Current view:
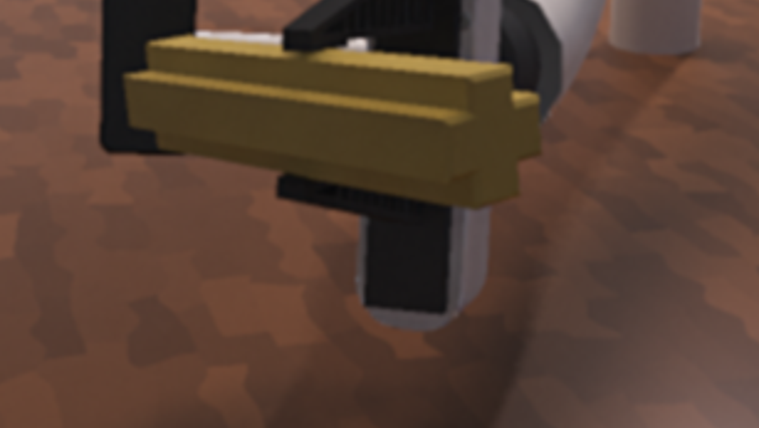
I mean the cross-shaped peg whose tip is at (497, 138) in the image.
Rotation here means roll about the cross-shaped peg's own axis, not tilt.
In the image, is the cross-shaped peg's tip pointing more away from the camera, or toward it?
toward
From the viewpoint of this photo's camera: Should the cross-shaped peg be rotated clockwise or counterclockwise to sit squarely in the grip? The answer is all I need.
clockwise
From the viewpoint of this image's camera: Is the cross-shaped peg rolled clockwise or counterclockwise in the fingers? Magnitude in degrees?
counterclockwise, 8°
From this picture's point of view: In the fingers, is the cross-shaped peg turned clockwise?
no
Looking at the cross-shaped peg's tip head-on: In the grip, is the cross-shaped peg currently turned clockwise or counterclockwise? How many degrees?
counterclockwise, 8°
